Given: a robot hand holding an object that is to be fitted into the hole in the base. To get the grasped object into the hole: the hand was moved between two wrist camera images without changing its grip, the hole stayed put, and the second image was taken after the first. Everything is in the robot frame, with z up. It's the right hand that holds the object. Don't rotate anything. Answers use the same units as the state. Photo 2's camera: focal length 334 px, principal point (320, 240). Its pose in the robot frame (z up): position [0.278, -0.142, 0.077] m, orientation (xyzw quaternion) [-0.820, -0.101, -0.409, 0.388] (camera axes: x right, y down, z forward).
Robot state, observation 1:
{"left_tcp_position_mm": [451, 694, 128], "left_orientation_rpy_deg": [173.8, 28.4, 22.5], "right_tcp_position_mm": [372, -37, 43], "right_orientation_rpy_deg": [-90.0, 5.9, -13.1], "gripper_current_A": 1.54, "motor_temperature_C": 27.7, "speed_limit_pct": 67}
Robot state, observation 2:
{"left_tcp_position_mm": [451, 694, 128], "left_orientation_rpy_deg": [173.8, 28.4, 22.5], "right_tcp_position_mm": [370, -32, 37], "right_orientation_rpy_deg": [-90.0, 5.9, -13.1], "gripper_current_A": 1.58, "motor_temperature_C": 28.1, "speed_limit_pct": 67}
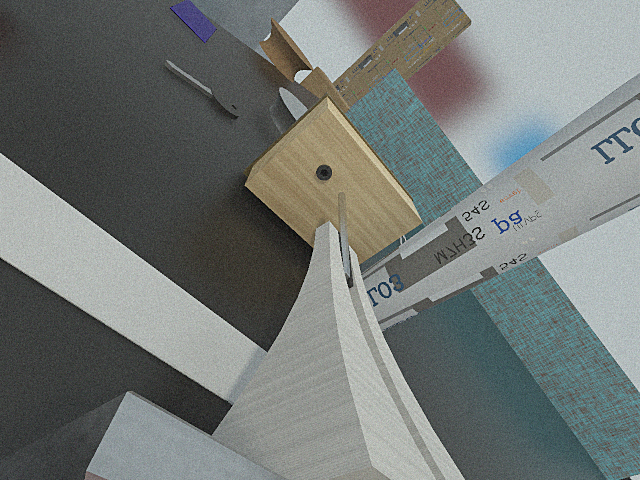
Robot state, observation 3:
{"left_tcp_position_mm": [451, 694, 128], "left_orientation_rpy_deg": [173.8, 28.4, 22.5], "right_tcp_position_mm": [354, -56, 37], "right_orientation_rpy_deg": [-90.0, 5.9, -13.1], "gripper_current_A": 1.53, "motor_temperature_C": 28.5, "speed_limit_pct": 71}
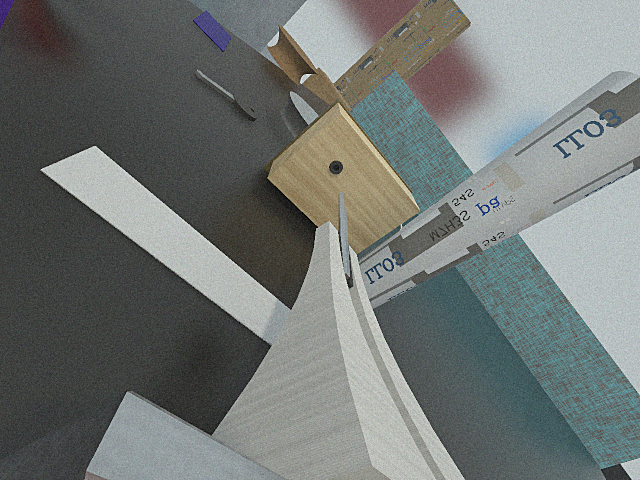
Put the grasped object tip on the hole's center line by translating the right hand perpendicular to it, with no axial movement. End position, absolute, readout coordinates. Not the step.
[354, -56, 35]

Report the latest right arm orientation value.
[-90.0, 5.9, -13.1]
